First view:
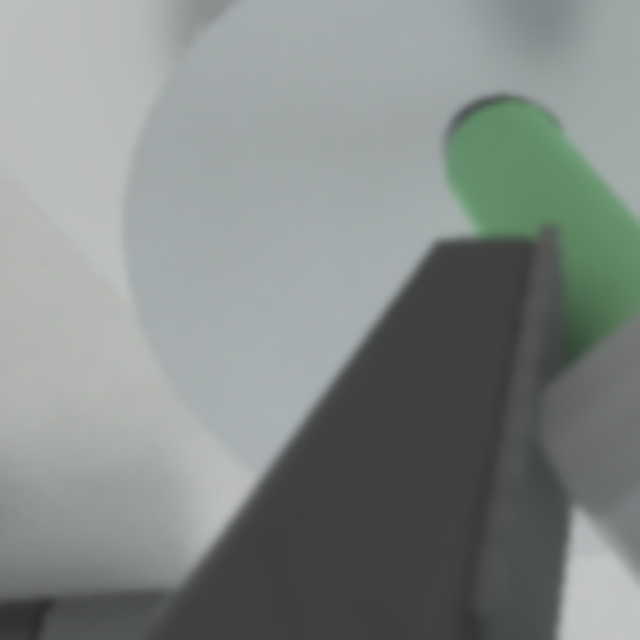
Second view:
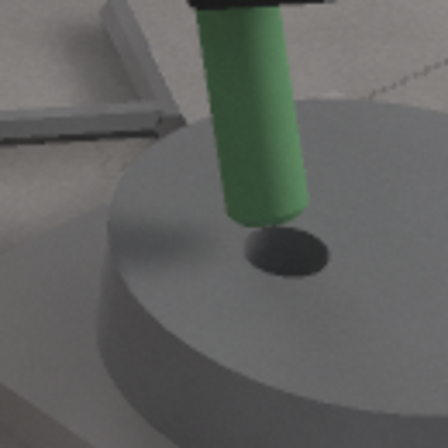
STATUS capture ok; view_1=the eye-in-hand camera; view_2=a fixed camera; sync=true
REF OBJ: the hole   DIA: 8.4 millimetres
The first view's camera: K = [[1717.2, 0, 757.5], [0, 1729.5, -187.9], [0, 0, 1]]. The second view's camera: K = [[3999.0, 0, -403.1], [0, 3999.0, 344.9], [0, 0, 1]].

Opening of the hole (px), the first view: (505, 149)
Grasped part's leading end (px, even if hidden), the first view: (500, 154)
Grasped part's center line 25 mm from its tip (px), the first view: (631, 330)
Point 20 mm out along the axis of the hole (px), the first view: (461, 348)
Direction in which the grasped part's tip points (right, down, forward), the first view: [-0.40, -0.17, 0.90]
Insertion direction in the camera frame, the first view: [-0.02, -0.36, 0.93]
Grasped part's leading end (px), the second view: (269, 218)
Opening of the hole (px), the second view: (285, 251)
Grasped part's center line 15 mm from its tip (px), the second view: (245, 64)
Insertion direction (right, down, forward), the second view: [-0.03, 0.80, 0.60]
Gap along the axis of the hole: 0.38 cm
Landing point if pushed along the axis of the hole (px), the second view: (263, 251)
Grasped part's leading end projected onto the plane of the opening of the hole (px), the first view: (507, 122)
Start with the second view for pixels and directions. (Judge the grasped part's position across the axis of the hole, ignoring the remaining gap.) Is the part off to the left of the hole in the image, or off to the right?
It's off to the left.
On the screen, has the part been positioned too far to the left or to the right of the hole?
It has been positioned too far to the left.
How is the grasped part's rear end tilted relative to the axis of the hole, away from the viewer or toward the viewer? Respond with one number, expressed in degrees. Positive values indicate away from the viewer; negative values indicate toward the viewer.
18.3
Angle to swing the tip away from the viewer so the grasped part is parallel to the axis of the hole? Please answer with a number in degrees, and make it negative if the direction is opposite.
18.3
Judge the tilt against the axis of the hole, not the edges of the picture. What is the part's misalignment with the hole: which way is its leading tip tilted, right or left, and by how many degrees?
Right, 17.0 degrees
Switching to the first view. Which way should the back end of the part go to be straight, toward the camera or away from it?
Away from the camera, by 15.6°.
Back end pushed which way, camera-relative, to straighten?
Away from the camera.
